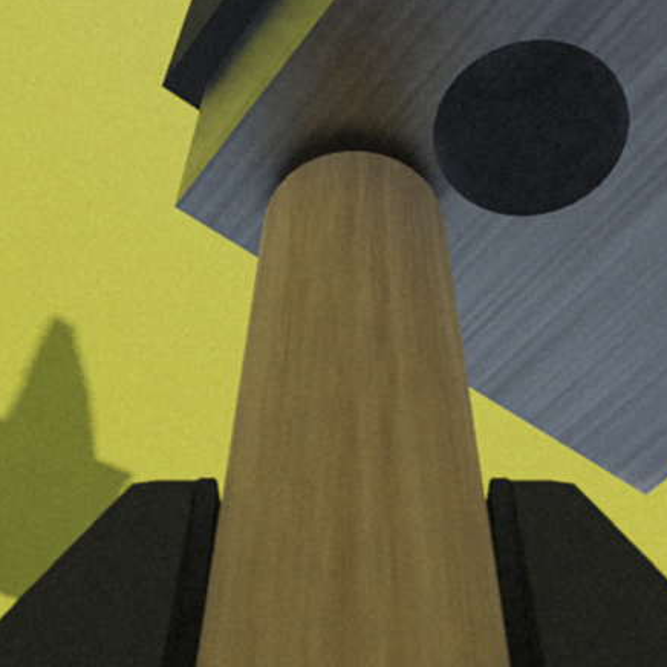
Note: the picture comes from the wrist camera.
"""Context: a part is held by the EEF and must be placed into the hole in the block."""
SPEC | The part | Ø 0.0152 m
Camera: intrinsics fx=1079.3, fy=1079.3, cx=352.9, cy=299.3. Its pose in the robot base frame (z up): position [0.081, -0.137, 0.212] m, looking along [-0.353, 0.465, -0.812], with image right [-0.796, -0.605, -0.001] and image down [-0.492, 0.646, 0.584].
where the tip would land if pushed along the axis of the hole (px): (354, 218)
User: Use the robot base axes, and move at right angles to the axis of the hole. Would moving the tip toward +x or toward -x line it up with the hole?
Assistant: -x
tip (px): (354, 234)
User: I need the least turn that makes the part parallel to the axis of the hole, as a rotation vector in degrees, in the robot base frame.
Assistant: [-2, -2, 0]
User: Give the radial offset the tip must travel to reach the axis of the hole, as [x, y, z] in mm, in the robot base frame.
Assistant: [-6.5, -15.0, 0.0]
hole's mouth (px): (530, 132)
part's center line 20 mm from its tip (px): (353, 379)
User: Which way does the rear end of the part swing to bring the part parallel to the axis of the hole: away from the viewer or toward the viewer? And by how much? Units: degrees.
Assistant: 3° away
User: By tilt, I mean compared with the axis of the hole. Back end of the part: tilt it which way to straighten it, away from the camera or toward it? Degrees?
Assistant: Away from the camera, 3°
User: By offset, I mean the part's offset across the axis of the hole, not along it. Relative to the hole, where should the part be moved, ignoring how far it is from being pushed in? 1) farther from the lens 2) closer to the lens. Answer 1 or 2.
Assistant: 2
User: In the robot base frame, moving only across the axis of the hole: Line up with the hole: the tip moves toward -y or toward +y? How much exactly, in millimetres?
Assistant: 15 mm -y
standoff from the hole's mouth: 3 mm
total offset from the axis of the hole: 16 mm
